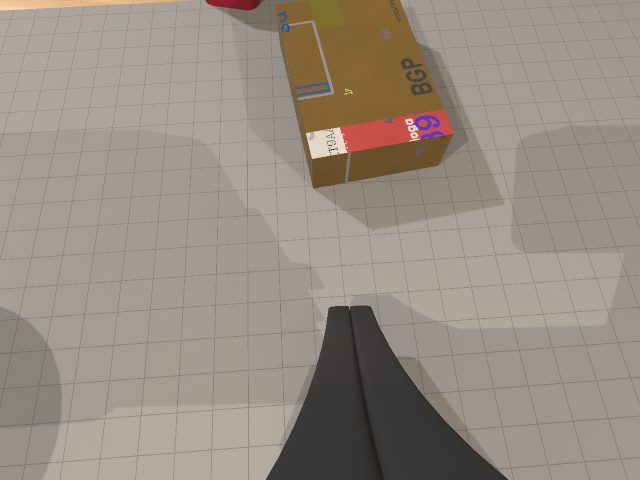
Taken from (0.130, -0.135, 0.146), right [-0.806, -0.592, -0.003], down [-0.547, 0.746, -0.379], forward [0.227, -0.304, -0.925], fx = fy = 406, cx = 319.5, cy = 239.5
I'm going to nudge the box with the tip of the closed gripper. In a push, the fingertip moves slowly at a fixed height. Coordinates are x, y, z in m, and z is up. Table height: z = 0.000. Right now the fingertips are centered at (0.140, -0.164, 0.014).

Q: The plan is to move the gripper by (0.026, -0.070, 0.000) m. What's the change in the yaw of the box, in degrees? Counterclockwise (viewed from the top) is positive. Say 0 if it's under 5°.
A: 7

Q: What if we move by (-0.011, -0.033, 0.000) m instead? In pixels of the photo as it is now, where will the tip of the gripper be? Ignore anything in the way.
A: (428, 254)
